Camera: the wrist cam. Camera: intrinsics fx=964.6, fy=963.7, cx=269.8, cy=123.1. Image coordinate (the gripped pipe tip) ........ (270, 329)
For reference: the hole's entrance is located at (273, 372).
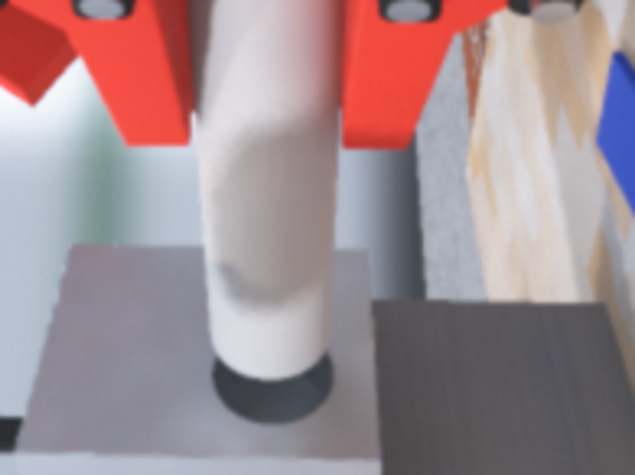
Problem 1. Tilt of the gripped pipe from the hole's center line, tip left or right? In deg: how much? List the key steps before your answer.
Tip at (270, 329)
50 mm back along its center line: (267, 121)
If it were straight, that would be at (268, 120)
The difference has a component of 0.7 px left
At about 6.42 px/mm, that's 0.7 / 6.42 = 0.1 mm
Its rear end leans asin(0.1 / 50) = 0° that way
=> 0 degrees
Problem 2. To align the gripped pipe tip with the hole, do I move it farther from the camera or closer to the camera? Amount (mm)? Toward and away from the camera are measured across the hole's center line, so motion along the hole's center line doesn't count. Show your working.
Tip at (270, 329), hole at (273, 372)
Gap along the axis ≈ 6.9 mm
Pushed straight in, it lands at (271, 352)
Its miss has a component of 19.9 px farther from the camera
Scale that way ≈ 4.27 px/mm
Offset = 19.9 / 4.27 = 4.7 mm
=> 4.7 mm closer
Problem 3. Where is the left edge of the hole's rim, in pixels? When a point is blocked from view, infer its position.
(212, 373)
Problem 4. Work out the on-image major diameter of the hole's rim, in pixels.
122
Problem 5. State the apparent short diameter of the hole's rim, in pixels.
100
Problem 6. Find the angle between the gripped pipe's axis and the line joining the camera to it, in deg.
39
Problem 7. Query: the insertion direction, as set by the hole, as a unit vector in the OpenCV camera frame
[0.01, 0.78, 0.62]
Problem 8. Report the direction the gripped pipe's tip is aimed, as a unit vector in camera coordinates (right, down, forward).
[0.01, 0.78, 0.62]
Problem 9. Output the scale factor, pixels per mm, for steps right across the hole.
5.3
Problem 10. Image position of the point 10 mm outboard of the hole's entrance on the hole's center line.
(273, 338)
